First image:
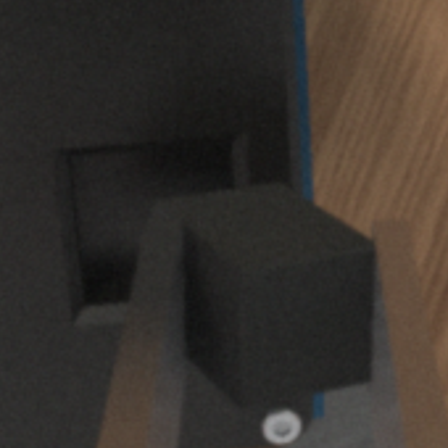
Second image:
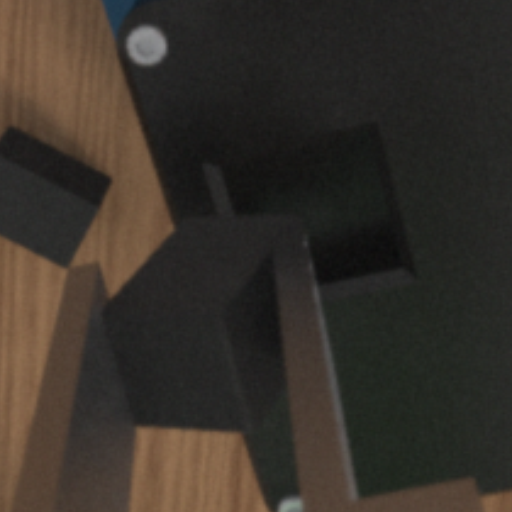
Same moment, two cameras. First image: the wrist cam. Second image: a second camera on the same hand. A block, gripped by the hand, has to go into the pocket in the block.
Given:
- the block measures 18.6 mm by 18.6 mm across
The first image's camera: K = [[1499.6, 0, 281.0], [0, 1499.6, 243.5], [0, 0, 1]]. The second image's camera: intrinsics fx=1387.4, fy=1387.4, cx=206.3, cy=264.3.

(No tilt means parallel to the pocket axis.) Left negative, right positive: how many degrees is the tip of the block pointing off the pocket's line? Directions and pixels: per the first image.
-18.9°
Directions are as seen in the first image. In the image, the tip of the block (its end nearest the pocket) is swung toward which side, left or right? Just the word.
left
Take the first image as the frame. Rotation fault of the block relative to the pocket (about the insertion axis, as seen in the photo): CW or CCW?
CW
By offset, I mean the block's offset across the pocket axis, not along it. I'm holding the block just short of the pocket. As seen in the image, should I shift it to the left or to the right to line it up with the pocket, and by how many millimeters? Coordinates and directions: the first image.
To the left, 7.9 mm
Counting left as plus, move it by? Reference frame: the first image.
7.9 mm
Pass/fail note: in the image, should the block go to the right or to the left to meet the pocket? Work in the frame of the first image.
To the left
